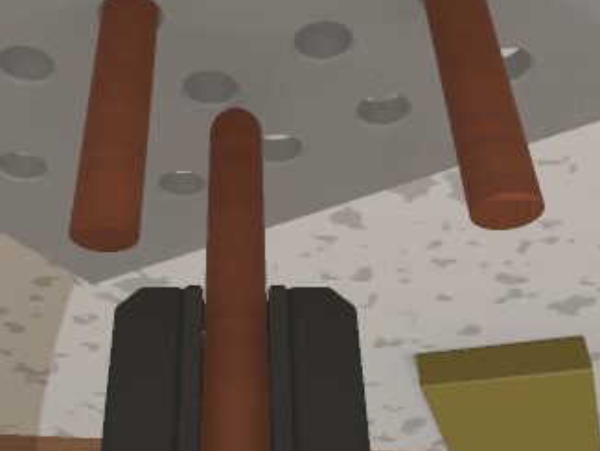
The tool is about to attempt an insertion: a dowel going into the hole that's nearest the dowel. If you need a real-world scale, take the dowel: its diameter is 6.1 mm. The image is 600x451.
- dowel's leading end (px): (235, 114)
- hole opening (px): (210, 90)
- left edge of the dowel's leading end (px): (224, 114)
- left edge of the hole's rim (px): (183, 89)
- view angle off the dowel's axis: 49.8°
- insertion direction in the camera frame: [0.00, -0.73, 0.68]
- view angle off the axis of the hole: 51.7°
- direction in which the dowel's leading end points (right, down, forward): [0.00, -0.69, 0.72]
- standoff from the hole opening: 1.6 mm
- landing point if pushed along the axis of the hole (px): (235, 103)
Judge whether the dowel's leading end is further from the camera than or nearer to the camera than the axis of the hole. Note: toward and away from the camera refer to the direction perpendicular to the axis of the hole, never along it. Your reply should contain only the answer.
further
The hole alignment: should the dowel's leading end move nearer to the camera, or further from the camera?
nearer
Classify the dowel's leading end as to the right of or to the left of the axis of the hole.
right
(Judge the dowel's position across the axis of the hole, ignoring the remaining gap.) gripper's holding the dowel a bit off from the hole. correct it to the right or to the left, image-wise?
to the left
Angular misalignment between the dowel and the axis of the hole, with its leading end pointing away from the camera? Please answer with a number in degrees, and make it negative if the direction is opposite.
3.6
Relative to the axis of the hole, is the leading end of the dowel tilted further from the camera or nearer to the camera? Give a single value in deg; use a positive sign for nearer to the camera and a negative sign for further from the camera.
-3.6
